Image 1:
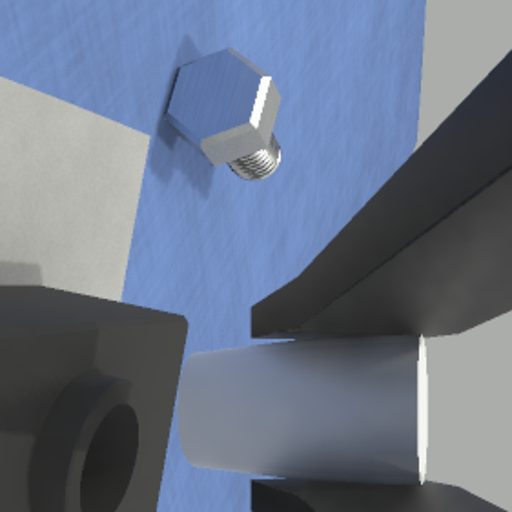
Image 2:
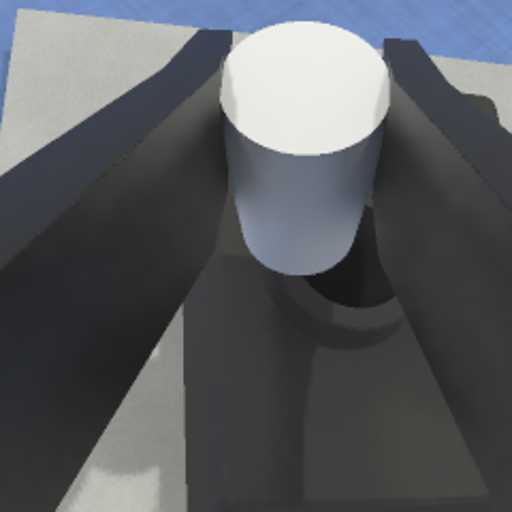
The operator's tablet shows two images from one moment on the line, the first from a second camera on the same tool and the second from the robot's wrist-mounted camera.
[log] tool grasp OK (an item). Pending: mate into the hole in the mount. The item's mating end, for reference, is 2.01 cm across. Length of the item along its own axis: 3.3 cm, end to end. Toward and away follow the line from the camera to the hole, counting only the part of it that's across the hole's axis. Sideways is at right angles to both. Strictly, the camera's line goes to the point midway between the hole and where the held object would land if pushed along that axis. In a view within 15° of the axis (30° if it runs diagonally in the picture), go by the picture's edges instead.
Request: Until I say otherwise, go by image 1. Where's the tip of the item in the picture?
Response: [196, 409]

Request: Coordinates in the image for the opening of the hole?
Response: [110, 465]

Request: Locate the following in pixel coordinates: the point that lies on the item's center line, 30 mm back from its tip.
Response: [401, 409]

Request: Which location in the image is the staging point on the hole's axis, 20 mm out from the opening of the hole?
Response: [226, 498]

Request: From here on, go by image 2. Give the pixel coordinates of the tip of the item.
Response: [299, 226]

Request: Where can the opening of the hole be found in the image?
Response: [352, 252]

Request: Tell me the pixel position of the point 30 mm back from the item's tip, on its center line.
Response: [304, 99]

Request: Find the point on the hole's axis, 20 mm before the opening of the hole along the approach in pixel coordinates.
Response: [391, 189]

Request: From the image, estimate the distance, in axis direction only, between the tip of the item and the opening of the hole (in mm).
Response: 14.1 mm

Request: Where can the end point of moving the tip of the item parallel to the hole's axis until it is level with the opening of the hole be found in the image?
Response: [276, 269]

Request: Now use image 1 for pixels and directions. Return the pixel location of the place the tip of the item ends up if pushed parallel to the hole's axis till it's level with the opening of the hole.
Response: [112, 388]

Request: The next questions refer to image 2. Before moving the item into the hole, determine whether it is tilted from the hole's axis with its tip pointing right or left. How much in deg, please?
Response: Right, 12 degrees

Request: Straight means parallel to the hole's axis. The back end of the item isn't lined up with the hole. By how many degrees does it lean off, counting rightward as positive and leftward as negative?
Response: -12°

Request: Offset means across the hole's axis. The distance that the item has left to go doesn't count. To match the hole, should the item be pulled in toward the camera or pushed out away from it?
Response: Pushed out

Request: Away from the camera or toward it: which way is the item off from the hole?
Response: toward

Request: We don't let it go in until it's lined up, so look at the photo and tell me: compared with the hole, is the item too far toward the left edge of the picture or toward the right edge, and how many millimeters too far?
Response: Toward the left edge, 9.4 mm

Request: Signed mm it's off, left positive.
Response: 9.4 mm

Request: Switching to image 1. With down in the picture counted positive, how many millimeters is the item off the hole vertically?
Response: -11.7 mm

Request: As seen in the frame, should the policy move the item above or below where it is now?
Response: Below
